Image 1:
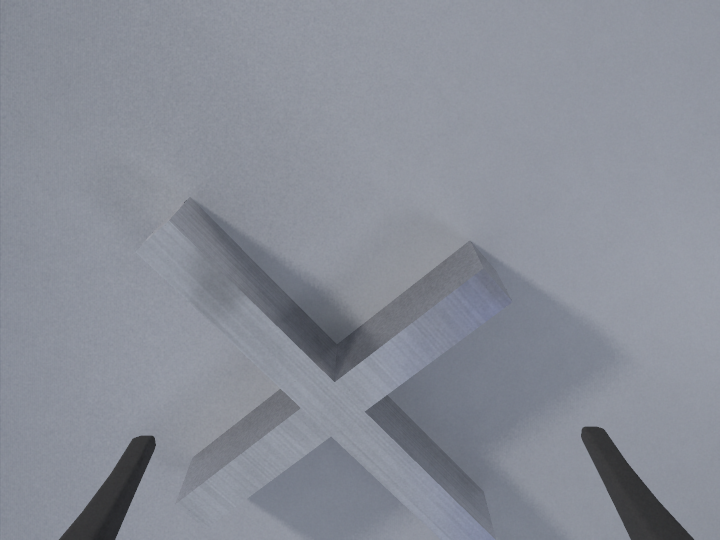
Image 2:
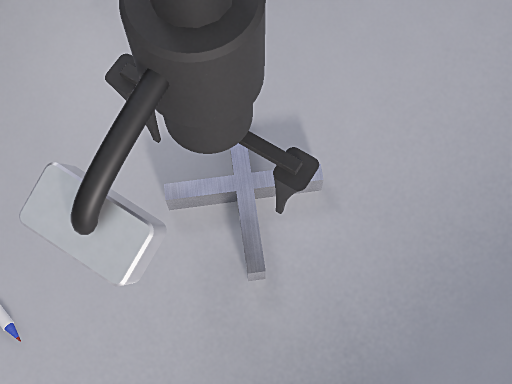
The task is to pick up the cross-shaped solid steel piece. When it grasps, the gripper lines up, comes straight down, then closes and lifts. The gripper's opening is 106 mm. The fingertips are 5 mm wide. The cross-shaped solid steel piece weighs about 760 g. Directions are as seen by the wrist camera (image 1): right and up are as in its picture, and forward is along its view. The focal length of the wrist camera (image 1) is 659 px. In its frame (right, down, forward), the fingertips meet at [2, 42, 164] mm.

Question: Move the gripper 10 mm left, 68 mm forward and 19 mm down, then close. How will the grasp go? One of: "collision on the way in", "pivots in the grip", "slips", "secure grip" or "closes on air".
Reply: secure grip

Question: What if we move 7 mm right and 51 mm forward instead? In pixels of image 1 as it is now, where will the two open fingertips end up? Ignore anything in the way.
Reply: [226, 400] and [550, 393]

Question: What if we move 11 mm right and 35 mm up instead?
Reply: [199, 302] and [625, 293]
